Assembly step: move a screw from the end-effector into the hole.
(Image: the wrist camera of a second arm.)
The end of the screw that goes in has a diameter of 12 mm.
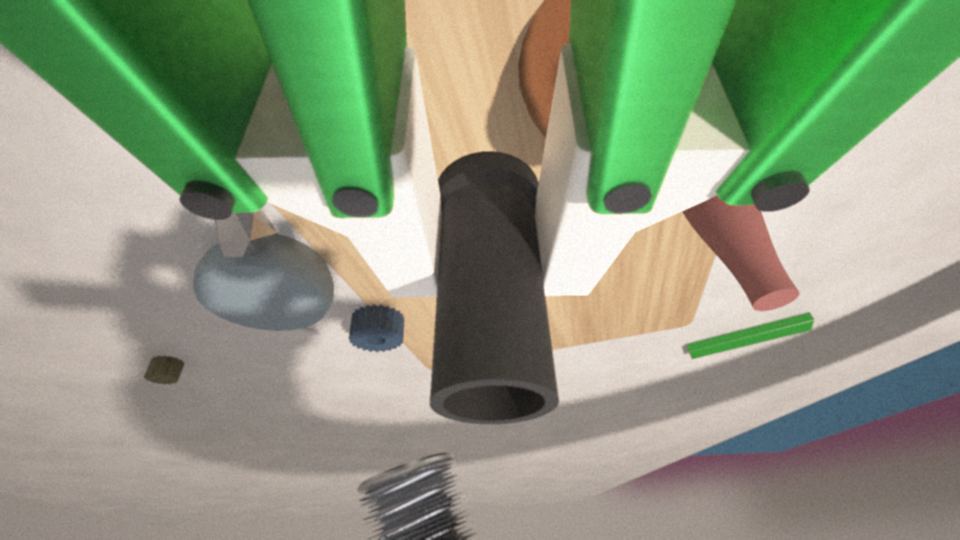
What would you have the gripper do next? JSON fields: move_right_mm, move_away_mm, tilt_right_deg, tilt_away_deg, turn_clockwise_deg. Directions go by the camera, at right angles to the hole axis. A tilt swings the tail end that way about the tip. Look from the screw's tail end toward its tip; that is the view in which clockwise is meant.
{"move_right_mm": 10.6, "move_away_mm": -1.0, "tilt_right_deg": -19, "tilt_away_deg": -7, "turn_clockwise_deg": 0}
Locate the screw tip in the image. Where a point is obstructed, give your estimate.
(406, 468)
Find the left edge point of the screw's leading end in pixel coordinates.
(357, 486)
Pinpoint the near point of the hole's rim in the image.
(499, 385)
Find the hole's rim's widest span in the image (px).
103 px
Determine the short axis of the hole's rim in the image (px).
35 px
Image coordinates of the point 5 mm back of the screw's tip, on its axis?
(416, 515)
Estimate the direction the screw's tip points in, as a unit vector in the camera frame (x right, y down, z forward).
[-0.32, -0.82, 0.47]
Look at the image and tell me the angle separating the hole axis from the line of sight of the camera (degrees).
71 deg
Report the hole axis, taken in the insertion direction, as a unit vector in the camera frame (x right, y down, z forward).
[-0.01, -0.79, 0.61]
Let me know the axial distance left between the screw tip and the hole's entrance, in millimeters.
7.4 mm
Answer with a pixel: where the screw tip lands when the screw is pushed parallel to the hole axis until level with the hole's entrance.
(412, 406)
